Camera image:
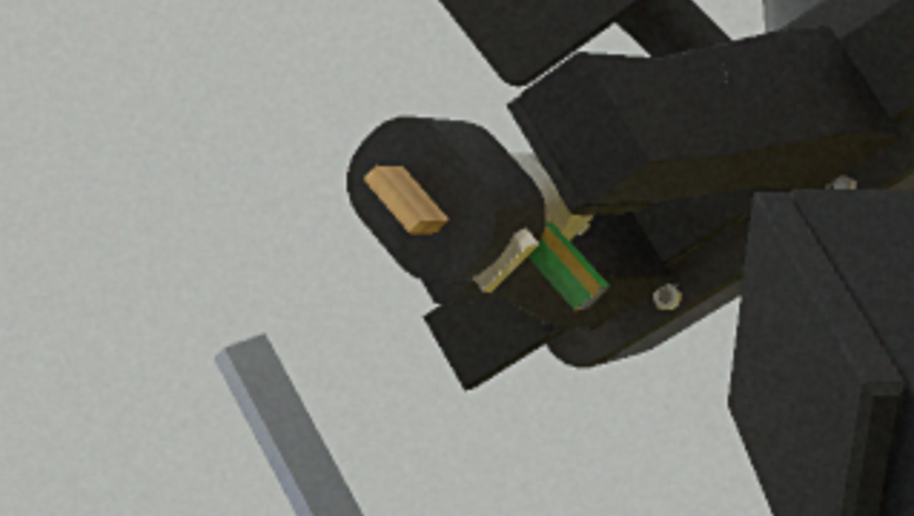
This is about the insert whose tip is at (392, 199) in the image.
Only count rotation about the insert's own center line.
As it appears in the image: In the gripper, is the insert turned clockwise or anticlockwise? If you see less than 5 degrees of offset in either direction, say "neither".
Anticlockwise
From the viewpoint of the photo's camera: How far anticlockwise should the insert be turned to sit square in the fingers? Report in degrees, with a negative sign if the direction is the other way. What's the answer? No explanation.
-11
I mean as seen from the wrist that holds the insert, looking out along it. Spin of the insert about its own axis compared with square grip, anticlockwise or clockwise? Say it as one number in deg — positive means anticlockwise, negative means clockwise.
-11
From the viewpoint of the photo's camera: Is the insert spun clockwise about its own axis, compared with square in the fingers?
No
